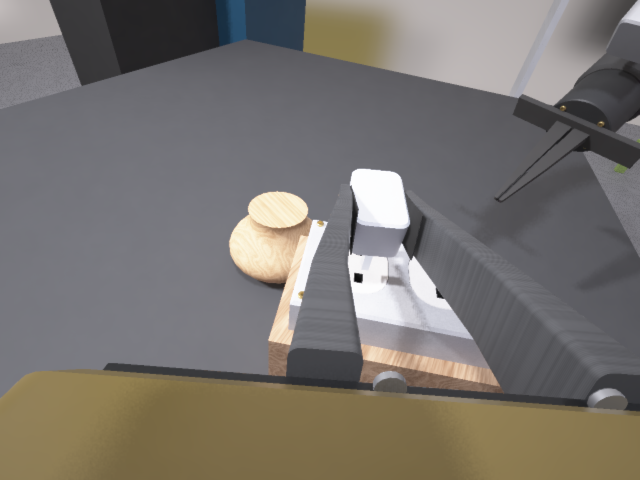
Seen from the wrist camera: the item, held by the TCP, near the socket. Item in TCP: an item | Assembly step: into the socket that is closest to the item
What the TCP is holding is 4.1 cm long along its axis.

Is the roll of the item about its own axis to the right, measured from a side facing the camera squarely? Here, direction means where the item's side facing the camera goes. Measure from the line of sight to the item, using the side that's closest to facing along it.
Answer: yes
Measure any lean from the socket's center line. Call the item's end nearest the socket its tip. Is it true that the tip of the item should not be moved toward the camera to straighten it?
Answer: No
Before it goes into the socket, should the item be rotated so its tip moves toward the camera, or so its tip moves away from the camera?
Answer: It should be rotated so its tip moves toward the camera.
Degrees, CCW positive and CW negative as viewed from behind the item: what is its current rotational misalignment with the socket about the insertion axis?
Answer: 7°
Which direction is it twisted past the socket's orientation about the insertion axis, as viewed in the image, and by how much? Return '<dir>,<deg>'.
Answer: counterclockwise,7
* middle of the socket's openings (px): (359, 264)
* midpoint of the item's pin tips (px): (363, 250)
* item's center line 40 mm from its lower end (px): (379, 196)
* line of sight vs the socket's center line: 45 deg
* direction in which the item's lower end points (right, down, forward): [-0.09, 0.66, 0.74]
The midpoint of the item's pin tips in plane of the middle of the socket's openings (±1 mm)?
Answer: no
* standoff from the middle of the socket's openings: 12 mm
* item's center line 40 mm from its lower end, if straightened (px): (379, 191)
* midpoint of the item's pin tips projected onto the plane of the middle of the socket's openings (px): (359, 264)
